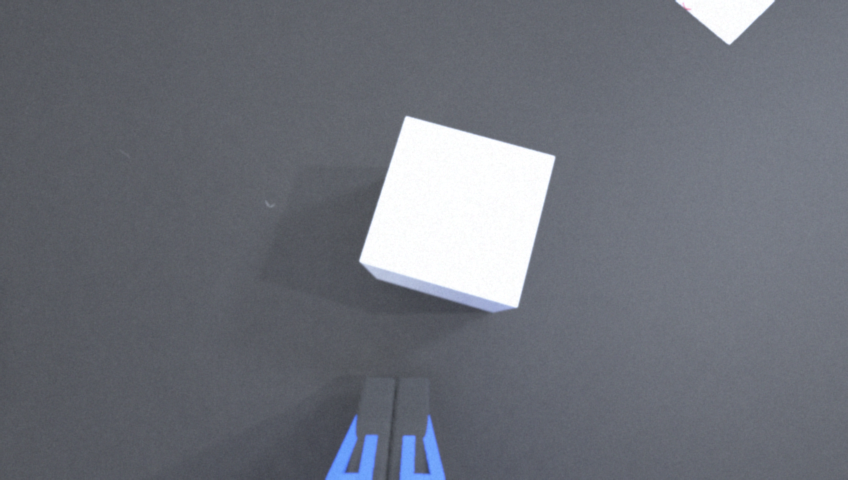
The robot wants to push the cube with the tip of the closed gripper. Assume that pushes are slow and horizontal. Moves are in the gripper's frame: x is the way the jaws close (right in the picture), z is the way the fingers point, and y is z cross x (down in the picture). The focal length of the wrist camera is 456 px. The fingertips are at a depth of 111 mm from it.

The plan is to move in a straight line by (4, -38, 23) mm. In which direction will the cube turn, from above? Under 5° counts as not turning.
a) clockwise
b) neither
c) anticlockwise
a
